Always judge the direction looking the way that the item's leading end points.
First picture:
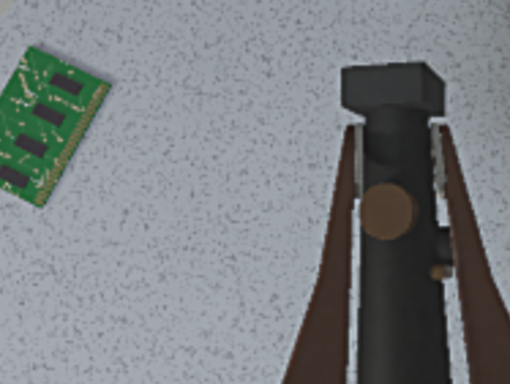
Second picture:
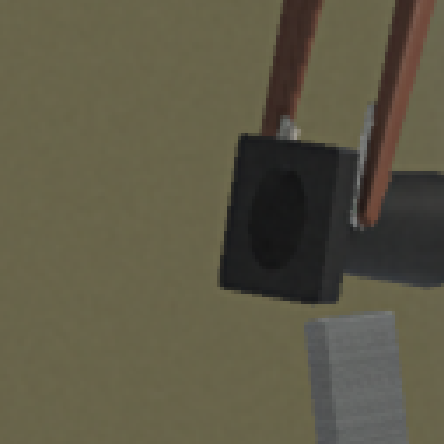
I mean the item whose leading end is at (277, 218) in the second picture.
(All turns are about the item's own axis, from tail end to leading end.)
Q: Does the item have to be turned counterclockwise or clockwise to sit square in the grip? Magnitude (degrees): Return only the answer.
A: 15 degrees clockwise
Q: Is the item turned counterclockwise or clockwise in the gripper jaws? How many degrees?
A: 15 degrees counterclockwise
